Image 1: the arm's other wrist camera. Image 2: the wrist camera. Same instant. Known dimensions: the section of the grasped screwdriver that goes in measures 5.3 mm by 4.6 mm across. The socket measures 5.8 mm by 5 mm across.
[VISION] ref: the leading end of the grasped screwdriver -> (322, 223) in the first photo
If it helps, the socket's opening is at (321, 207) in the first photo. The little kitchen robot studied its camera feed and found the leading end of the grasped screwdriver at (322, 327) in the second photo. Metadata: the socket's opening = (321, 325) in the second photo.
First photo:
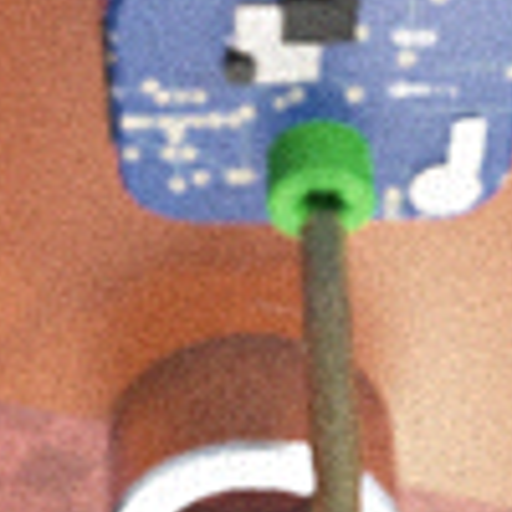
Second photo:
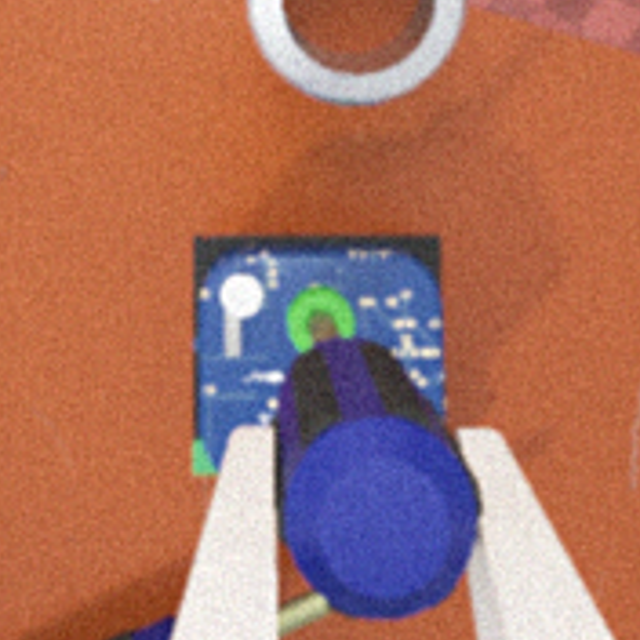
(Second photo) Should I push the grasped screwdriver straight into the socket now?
Yes. It's lined up and straight, so slide it straight in.
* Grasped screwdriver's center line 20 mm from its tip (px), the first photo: (330, 372)
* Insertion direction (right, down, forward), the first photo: [0.01, -0.78, 0.63]
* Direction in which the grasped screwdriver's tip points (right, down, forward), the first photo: [0.01, -0.78, 0.63]
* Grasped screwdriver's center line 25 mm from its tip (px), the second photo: (330, 353)
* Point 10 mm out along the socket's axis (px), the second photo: (324, 334)
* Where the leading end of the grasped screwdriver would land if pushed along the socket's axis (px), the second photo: (321, 325)
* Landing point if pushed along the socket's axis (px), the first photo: (321, 207)
